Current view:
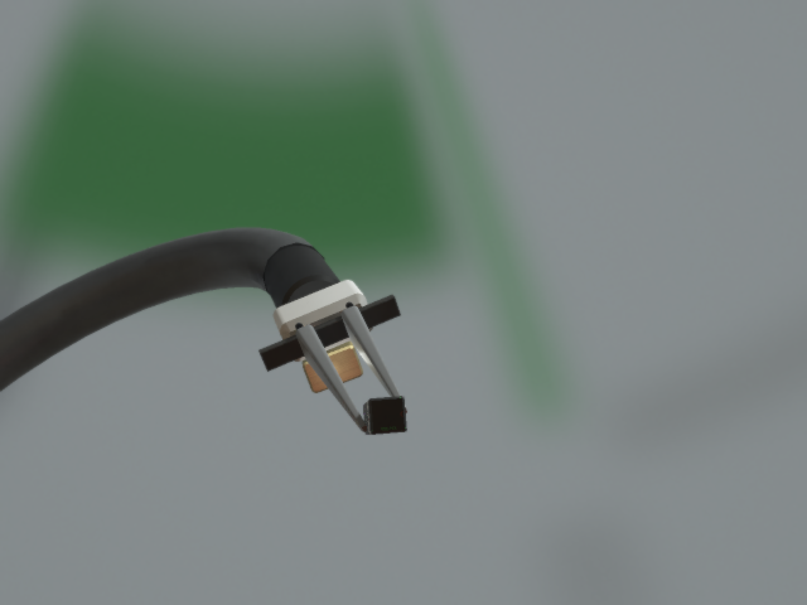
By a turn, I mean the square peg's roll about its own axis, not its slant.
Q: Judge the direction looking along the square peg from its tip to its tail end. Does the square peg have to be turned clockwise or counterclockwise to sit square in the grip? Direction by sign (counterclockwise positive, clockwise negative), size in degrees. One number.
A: 19
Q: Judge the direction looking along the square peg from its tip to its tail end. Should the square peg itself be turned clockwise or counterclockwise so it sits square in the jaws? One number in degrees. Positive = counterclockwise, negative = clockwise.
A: 19
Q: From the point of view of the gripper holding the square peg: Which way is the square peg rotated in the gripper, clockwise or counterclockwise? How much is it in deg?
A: 19 degrees counterclockwise
